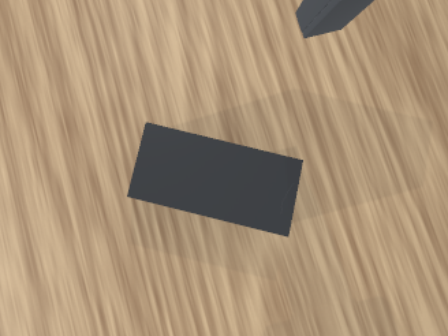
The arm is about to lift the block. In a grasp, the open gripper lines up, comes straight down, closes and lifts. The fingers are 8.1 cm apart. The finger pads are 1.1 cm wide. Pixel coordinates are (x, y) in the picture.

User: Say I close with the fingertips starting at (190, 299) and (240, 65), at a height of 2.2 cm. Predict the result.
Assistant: It's held firmly, and lifts cleanly.
